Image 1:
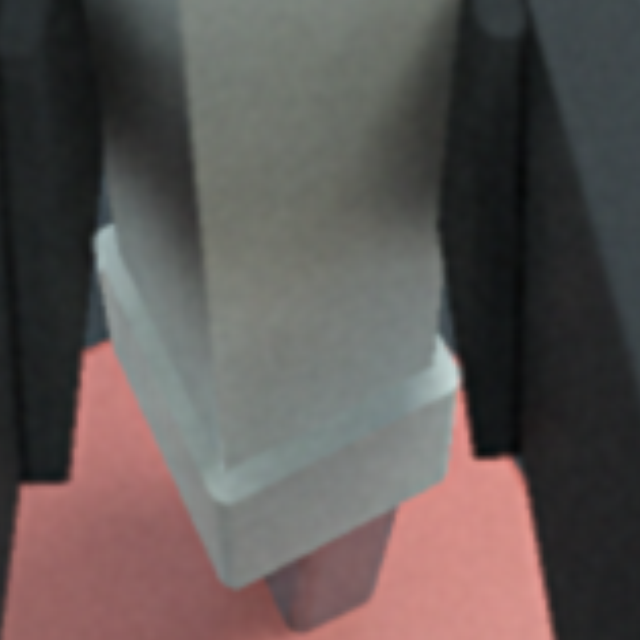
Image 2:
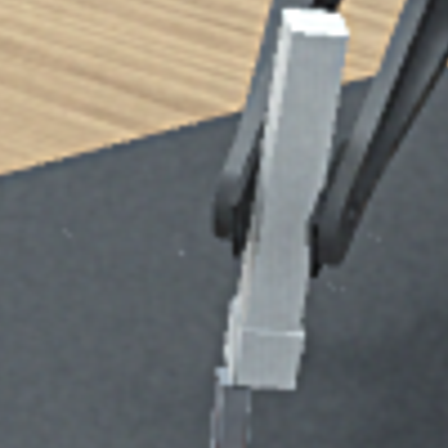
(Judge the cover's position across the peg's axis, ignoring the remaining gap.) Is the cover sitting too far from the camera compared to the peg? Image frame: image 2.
Yes

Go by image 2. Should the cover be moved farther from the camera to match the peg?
No

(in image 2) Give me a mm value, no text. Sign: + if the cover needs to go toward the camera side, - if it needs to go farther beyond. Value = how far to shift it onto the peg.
2.2

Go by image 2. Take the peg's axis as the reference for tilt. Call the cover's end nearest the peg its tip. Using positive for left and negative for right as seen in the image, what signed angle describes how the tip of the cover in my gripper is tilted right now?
4°

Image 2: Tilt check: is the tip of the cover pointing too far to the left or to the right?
left

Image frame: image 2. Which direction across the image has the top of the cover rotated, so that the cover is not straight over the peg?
Right

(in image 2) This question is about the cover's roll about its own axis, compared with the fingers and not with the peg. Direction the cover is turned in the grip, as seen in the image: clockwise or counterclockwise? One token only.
counterclockwise

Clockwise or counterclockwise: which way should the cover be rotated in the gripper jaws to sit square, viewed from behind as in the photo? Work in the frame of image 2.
Clockwise

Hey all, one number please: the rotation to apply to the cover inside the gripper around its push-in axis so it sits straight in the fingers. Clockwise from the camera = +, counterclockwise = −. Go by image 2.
24°

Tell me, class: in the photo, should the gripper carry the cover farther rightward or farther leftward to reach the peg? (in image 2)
It should carry it farther leftward.

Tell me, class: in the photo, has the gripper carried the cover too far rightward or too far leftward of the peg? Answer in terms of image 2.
It has carried it too far rightward.
